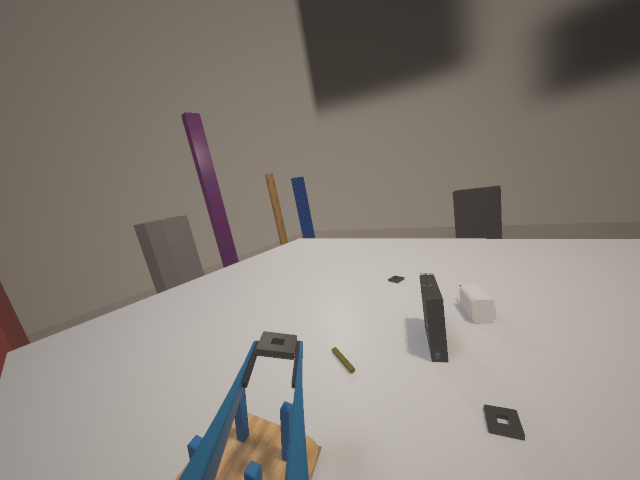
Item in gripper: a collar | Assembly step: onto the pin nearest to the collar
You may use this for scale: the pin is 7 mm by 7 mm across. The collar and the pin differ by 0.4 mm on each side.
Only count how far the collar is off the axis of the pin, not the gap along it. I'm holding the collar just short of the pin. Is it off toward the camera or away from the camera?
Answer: It's off toward the camera.
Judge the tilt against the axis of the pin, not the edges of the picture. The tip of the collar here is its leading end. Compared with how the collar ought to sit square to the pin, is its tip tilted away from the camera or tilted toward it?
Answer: Toward it
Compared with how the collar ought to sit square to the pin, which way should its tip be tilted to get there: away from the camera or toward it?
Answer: Away from the camera
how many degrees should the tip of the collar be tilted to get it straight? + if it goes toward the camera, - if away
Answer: -10.2°
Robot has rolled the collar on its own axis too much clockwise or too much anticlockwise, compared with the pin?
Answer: anticlockwise
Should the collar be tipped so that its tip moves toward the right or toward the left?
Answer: Its tip should move toward the right.
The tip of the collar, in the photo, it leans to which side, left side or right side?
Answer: left
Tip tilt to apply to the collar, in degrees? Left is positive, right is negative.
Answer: -9.1°
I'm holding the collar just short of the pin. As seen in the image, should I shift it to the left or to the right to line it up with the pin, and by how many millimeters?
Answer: To the right, 5 mm
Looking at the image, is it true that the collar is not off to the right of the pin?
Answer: Yes
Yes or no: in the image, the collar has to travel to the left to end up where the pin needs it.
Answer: No
